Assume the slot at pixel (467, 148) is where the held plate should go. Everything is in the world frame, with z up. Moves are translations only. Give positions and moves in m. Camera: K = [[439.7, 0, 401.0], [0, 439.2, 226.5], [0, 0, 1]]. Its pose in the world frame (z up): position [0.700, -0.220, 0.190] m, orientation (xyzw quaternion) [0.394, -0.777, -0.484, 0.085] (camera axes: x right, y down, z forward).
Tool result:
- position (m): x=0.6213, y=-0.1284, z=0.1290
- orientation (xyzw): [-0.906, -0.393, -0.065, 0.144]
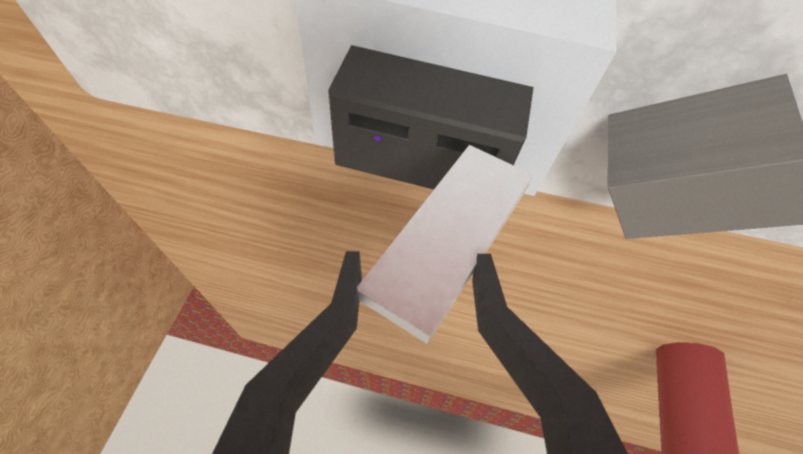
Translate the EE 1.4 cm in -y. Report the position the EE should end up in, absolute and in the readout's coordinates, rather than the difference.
x=0.6213, y=-0.1424, z=0.1290
